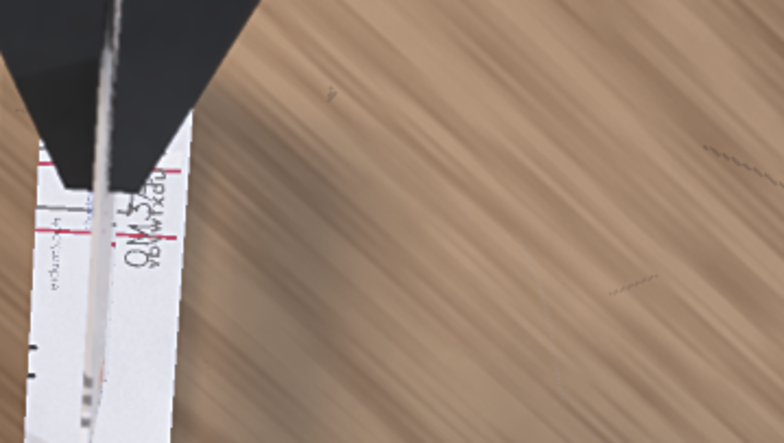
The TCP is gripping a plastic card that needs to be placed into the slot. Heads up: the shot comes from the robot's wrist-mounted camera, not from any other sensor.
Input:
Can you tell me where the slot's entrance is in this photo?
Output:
(110, 224)
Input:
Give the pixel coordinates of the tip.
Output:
(110, 216)
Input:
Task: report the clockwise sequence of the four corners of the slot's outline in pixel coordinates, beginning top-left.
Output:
(113, 61), (126, 62), (107, 380), (94, 380)
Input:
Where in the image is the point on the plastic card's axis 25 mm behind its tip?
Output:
(108, 205)
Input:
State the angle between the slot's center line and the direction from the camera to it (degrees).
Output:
4
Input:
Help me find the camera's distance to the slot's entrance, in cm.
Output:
23.3 cm
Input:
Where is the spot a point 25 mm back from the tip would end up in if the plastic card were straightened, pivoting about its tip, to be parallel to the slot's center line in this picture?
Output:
(110, 203)
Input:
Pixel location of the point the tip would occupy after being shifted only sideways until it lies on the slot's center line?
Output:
(110, 212)
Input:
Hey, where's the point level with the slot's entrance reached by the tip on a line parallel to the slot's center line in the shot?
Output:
(109, 227)
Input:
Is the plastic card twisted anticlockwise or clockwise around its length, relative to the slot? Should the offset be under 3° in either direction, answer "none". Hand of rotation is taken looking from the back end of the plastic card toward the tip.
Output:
none
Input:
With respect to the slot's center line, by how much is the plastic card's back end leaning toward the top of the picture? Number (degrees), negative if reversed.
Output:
-1
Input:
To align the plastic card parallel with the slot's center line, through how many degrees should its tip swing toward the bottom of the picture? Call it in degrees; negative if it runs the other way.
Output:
+1
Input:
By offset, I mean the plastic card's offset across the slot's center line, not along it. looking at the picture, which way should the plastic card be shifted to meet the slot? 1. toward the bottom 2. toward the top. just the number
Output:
2
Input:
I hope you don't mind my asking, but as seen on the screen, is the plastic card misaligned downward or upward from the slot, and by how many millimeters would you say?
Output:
Downward, 0.6 mm
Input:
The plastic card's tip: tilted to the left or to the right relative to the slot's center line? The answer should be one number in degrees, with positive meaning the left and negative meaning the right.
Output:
-1
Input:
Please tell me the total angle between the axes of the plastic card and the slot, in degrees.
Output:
1
